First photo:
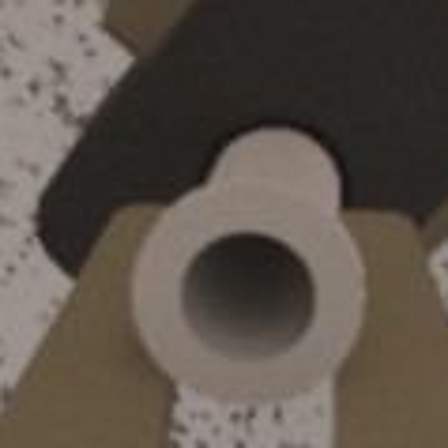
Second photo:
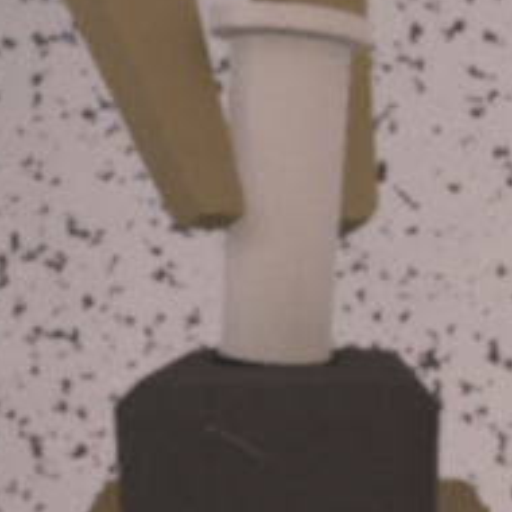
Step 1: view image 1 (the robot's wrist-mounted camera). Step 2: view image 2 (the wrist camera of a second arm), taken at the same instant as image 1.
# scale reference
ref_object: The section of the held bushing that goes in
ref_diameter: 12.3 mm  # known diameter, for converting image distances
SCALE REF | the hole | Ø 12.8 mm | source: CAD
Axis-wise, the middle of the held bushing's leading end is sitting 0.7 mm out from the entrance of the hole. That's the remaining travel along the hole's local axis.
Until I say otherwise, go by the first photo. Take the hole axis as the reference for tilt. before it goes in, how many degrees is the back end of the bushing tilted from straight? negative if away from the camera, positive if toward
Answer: +5.4°
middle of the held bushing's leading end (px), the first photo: (275, 192)
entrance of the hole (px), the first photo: (275, 190)
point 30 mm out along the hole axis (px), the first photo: (257, 315)
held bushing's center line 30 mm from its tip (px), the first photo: (252, 282)
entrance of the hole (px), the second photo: (275, 360)
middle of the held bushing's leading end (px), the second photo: (274, 353)
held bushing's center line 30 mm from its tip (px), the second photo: (289, 59)
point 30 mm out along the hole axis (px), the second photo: (270, 70)
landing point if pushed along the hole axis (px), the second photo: (275, 360)
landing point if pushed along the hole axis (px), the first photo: (275, 190)
